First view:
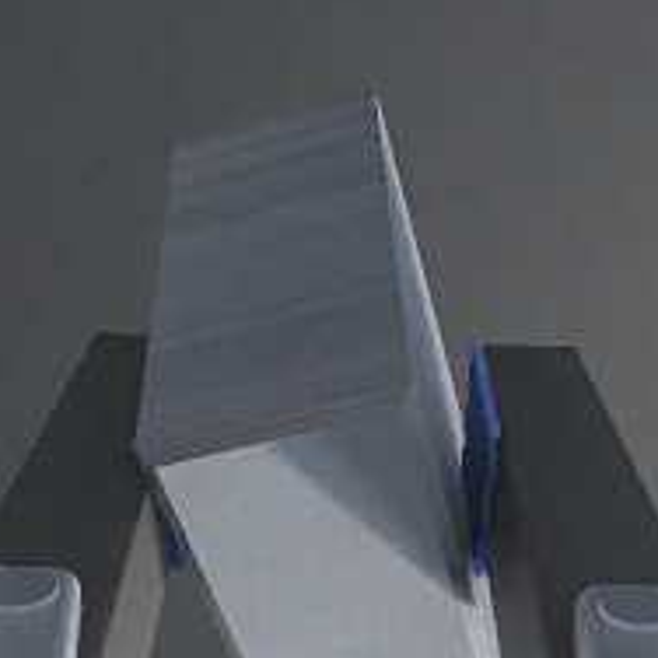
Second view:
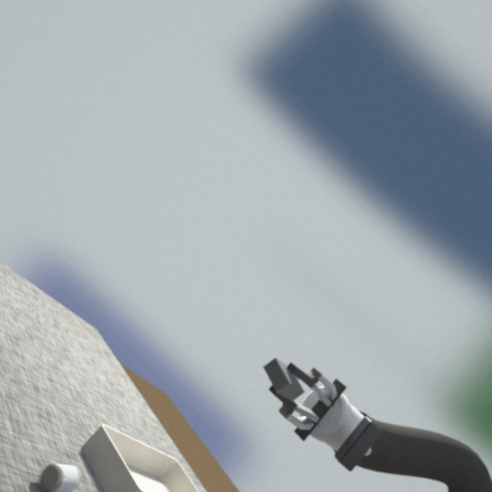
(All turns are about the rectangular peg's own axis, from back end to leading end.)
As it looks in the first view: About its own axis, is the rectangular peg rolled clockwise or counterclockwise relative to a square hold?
counterclockwise
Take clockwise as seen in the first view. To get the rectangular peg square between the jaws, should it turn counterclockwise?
no
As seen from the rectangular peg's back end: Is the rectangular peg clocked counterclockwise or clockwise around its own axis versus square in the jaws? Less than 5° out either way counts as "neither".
counterclockwise
